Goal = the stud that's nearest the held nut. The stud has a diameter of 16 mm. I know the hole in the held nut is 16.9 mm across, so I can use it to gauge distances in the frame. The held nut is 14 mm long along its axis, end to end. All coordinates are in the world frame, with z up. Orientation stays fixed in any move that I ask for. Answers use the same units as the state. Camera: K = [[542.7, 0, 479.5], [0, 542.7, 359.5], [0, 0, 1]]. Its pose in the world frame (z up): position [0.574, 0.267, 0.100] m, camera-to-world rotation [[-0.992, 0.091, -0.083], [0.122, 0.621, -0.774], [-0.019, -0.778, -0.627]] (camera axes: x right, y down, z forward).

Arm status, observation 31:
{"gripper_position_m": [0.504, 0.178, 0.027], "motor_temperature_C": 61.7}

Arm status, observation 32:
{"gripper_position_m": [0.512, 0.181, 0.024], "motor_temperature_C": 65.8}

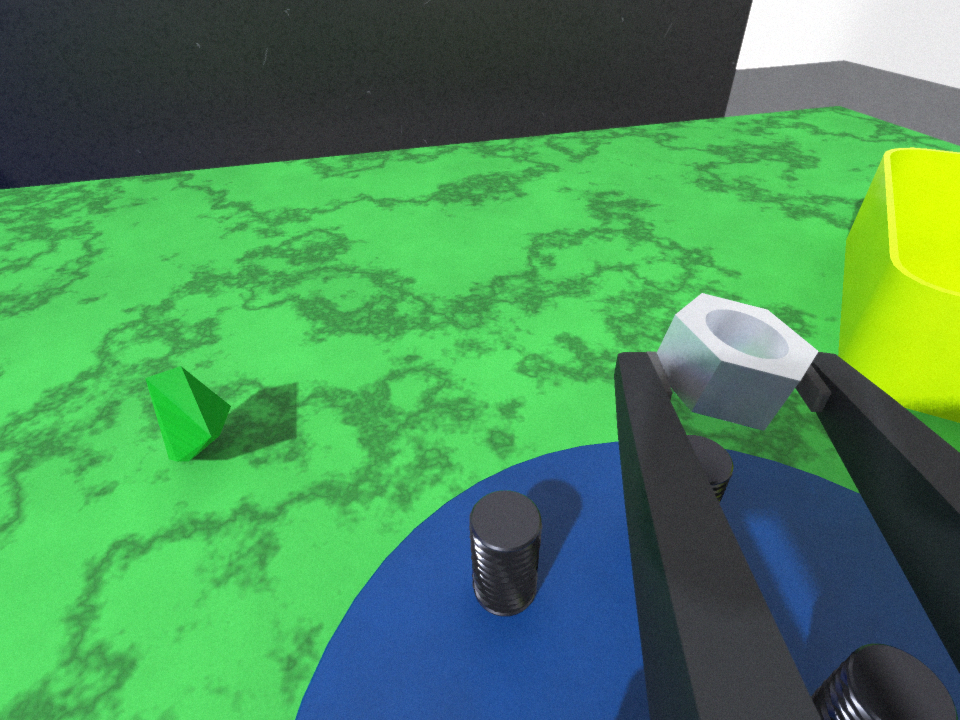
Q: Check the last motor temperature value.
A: 65.8 C
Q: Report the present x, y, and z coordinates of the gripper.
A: [0.512, 0.181, 0.024]
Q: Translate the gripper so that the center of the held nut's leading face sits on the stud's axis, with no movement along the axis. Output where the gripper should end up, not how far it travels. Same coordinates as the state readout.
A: [0.512, 0.184, 0.024]
